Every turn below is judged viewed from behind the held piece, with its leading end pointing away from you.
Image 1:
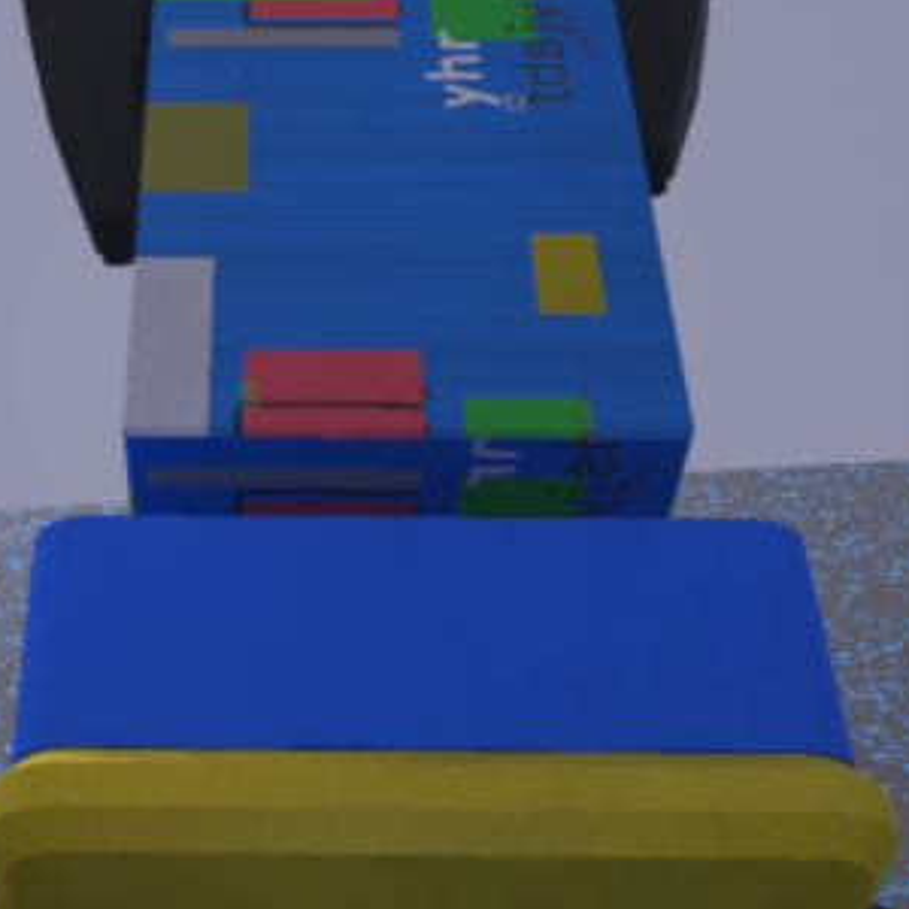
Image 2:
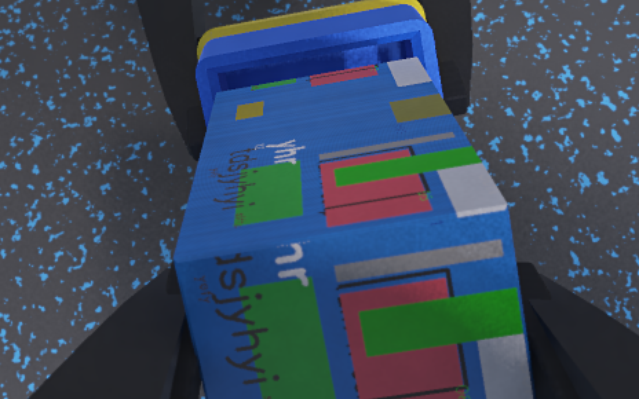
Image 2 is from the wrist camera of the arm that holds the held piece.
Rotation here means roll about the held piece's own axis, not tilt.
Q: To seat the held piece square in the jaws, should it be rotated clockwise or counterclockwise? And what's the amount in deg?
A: clockwise, 11 deg
